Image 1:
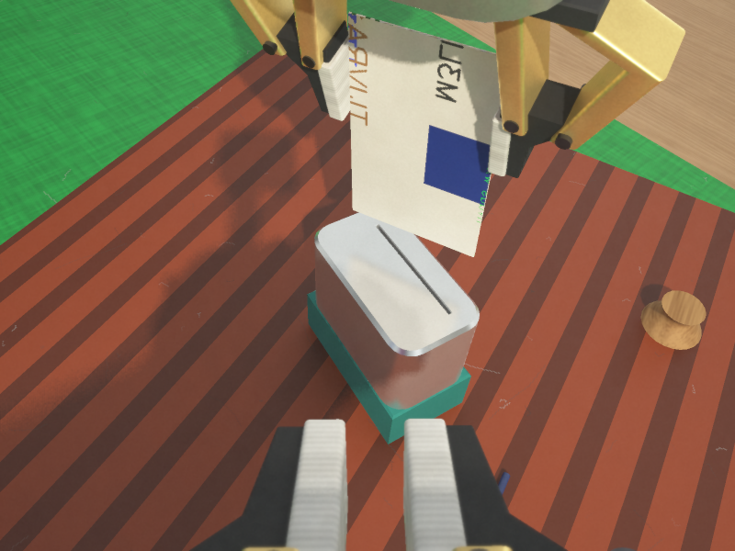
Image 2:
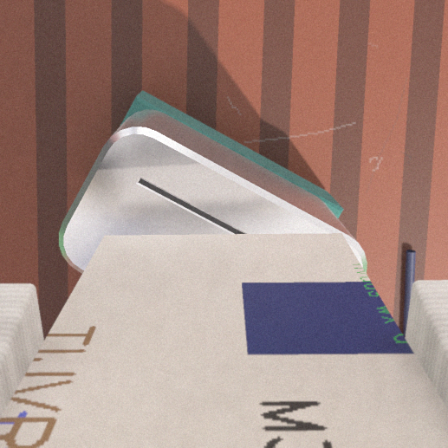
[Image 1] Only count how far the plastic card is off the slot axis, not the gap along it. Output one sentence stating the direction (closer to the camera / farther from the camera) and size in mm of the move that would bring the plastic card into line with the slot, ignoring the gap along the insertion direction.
Move it 4.6 mm closer to the camera.
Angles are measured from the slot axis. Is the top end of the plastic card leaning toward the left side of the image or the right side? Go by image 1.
Left side
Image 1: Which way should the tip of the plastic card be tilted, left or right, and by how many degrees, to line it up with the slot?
Left, 2.8 degrees
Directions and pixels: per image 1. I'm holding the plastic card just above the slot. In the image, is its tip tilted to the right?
Yes
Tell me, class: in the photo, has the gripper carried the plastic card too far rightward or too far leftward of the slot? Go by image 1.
It has carried it too far leftward.
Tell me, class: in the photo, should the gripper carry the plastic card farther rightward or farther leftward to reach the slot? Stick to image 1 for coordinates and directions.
It should carry it farther rightward.
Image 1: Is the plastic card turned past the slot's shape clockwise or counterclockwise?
counterclockwise
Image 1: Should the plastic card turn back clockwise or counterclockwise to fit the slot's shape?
clockwise
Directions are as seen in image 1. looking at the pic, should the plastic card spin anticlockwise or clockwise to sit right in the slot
clockwise
